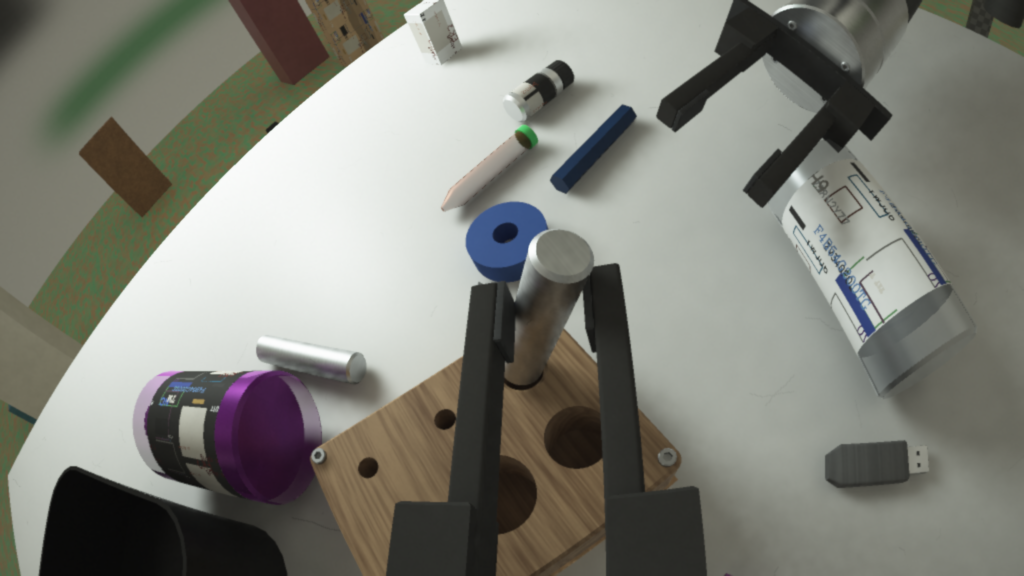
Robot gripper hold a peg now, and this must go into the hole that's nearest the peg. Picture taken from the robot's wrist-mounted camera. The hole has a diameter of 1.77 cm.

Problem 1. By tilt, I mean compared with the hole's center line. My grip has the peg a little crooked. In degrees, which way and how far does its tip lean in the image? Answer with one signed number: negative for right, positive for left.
14°
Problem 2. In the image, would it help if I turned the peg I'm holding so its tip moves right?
Yes
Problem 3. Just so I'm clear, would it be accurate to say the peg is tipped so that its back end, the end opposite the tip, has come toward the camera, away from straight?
Yes
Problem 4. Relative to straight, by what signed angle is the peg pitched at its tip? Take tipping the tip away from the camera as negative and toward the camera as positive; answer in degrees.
-10°
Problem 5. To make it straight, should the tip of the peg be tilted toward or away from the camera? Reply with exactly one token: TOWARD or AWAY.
TOWARD
